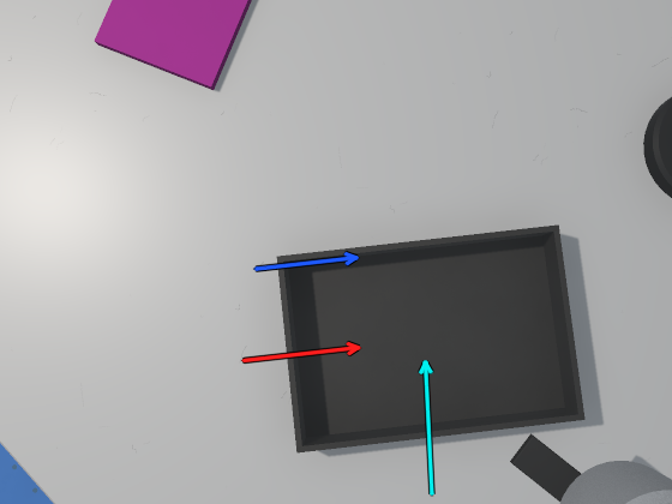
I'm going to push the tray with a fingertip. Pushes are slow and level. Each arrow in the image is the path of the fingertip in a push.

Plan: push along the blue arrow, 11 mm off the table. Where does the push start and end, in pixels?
From [256, 268] to [356, 257]

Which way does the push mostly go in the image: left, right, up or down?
right

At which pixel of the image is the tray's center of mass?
[426, 335]

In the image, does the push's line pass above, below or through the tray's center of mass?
Above it

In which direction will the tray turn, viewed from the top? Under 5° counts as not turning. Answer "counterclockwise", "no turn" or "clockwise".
clockwise
